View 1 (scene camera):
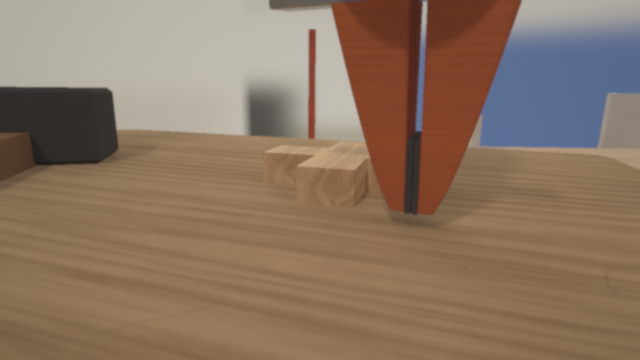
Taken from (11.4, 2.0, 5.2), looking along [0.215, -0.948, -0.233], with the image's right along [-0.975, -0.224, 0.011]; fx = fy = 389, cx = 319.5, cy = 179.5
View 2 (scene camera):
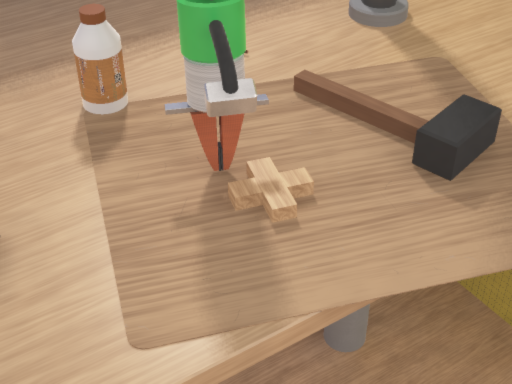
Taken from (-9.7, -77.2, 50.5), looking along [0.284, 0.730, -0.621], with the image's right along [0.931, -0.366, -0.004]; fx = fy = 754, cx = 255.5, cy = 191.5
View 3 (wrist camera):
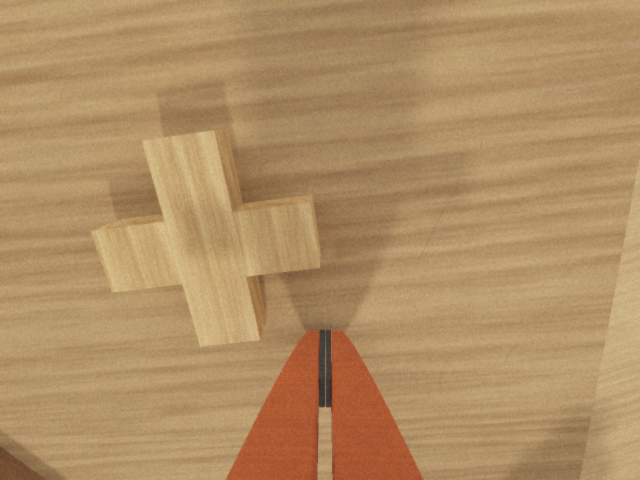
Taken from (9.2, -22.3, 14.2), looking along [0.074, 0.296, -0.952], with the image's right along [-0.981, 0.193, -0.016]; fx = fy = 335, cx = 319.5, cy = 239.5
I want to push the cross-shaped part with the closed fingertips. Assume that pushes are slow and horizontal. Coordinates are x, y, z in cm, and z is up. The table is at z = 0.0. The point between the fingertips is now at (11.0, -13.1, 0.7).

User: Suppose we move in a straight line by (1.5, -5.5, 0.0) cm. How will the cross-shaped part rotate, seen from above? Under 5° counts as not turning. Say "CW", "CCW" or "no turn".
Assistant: CCW

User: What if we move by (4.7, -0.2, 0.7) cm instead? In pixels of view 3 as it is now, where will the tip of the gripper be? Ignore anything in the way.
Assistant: (222, 365)
